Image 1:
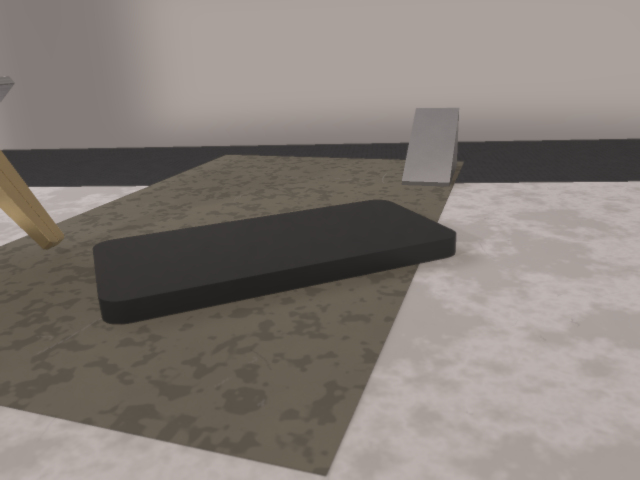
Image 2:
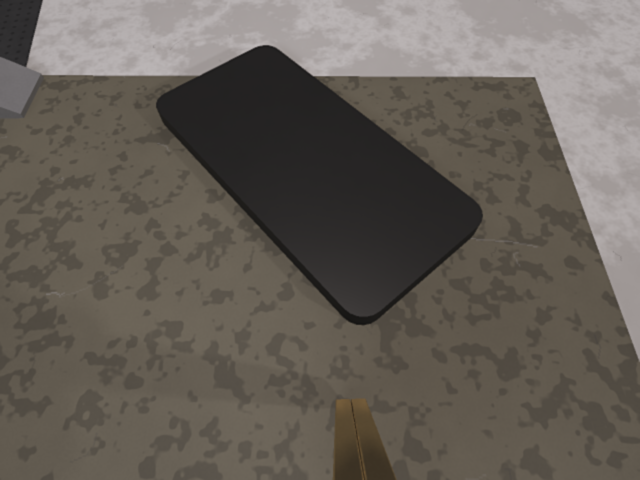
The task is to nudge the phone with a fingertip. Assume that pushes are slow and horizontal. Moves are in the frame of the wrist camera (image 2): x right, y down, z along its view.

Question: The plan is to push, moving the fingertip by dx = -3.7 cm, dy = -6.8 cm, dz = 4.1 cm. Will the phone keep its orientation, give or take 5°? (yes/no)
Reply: yes

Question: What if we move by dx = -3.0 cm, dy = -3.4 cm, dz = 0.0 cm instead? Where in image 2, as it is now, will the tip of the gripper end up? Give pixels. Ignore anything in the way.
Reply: [265, 310]
